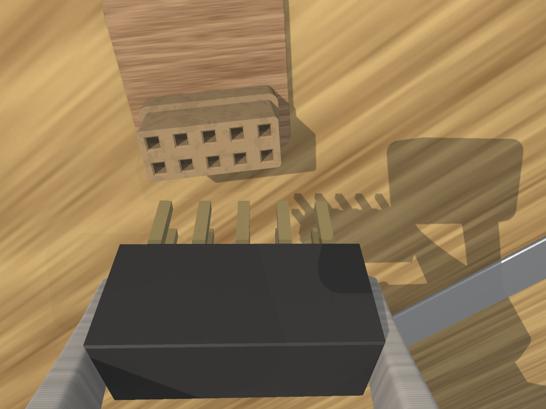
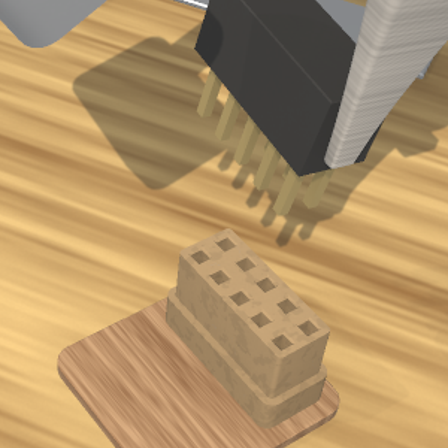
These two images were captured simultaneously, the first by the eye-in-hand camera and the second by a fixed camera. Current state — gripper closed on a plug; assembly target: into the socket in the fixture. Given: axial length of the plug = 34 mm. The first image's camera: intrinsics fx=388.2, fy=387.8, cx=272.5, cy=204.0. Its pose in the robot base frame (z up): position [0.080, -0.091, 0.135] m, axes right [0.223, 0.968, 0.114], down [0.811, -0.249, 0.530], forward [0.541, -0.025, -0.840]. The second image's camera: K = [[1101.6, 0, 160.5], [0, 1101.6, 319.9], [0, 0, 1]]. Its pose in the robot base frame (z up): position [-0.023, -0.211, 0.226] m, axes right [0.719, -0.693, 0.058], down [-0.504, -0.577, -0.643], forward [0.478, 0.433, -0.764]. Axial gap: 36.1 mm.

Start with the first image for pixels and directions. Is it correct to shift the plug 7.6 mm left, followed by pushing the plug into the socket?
Not yet. Swing the plug's rear end 4° right and 9° towards the camera, pivoting on its leading end. Twist it 5° counterclockwise, as seen from its rear end. Then make that move, and push it straight in.
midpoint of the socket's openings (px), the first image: (211, 150)
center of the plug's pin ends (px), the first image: (244, 219)
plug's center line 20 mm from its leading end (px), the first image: (241, 296)
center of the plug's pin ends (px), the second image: (255, 157)
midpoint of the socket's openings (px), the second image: (253, 290)
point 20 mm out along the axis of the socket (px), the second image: (264, 231)
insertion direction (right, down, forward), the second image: [-0.06, 0.64, 0.76]
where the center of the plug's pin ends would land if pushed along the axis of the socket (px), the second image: (237, 269)
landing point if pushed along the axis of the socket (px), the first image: (237, 150)
